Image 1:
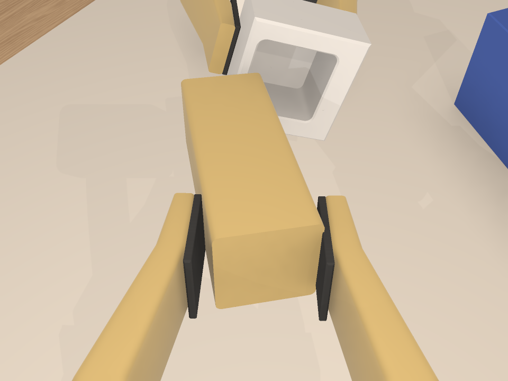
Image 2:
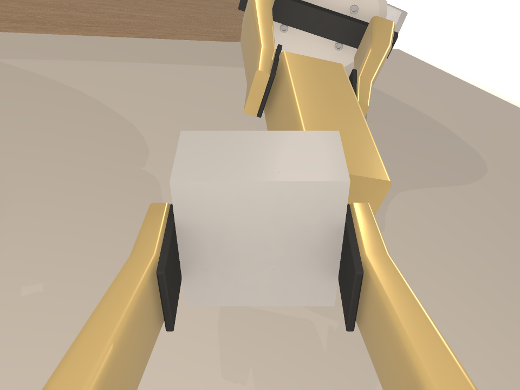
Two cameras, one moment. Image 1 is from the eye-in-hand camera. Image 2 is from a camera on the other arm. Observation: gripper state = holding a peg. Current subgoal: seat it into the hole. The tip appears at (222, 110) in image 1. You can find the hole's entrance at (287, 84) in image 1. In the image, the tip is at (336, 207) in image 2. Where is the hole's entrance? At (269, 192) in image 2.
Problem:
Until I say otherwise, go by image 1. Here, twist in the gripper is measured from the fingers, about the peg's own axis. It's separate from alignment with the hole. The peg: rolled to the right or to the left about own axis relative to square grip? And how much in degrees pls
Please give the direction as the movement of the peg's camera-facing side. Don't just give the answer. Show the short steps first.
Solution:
Across its tip, its midline runs from (183, 114) to (260, 106)
Square in the fingers, that would run from (183, 114) to (260, 106)
So it's rolled about 0°
=> 0°

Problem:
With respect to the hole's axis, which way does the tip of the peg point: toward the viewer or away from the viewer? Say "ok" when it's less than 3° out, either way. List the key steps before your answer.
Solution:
Tip at (222, 110)
50 mm back along its center line: (245, 192)
If it were straight, that would be at (230, 199)
The difference has a component of 3.4 px toward the viewer
At about 2.12 px/mm, that's 3.4 / 2.12 = 1.6 mm
Its rear end leans asin(1.6 / 50) = 2° that way, so its tip points away from the viewer
=> ok

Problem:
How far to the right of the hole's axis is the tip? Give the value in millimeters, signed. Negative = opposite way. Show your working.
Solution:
Tip at (222, 110), hole at (287, 84)
Gap along the axis ≈ 7.9 mm
Pushed straight in, it lands at (221, 98)
Its miss has a component of 67.3 px to the left
Scale that way ≈ 2.44 px/mm
Offset = 67.3 / 2.44 = 27.6 mm
=> -27.6

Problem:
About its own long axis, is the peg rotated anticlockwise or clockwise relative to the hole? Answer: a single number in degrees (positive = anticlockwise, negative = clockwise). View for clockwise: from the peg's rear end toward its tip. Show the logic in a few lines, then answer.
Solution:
Across its tip, its midline runs from (183, 114) to (260, 106)
Matched to the hole, that would run from (184, 105) to (258, 115)
So it's rolled about 15° anticlockwise
=> +15

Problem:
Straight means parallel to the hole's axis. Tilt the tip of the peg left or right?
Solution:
Right

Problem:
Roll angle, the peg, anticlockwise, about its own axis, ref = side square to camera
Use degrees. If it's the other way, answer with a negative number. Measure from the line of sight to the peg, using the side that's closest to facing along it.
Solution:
-12

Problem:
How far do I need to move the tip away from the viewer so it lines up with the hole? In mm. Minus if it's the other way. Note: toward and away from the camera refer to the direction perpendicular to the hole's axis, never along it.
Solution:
-1.6

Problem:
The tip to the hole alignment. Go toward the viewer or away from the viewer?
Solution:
toward

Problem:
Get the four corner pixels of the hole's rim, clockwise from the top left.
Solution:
(260, 39), (339, 57), (310, 122), (237, 109)

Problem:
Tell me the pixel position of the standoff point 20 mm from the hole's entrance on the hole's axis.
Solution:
(294, 113)

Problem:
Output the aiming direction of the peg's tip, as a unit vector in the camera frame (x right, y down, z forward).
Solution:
[-0.20, -0.65, 0.73]

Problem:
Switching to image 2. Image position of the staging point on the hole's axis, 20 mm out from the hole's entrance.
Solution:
(268, 158)

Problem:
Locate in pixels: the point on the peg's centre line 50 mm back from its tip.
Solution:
(314, 127)

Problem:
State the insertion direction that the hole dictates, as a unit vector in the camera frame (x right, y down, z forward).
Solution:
[0.00, 0.61, -0.79]

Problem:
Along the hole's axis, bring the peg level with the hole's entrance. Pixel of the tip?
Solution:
(339, 221)
